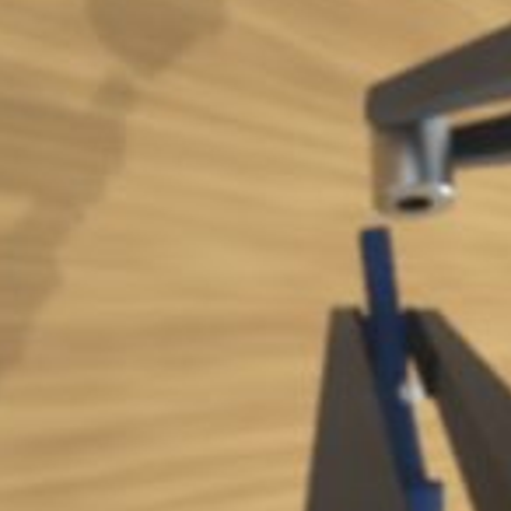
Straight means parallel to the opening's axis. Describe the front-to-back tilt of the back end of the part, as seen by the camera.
Leaning away from the camera
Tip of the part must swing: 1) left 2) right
2
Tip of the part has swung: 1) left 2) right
1
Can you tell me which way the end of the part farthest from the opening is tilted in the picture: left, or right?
Right
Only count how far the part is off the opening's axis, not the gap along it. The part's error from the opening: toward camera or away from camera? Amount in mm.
Away from camera, 3.5 mm.
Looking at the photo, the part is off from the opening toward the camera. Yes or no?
No
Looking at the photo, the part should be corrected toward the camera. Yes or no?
Yes
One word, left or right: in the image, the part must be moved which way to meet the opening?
right
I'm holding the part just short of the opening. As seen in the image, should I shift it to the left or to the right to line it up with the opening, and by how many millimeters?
To the right, 7.8 mm
